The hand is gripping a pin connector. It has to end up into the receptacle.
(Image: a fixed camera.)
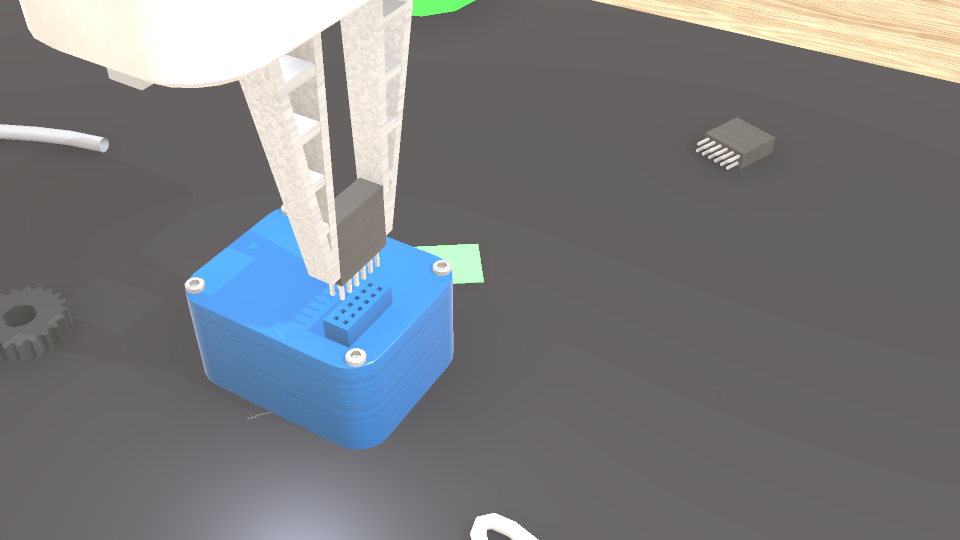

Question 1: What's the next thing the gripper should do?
It's lined up and straight, so guide it straight in.
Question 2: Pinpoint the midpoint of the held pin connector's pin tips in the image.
(355, 279)
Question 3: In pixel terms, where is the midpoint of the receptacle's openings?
(357, 302)
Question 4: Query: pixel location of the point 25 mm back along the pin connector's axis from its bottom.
(349, 211)
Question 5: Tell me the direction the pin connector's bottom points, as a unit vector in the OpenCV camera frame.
[-0.01, 0.77, 0.64]
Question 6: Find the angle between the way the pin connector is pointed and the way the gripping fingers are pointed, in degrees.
0°
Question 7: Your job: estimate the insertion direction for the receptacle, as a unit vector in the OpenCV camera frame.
[-0.01, 0.77, 0.64]
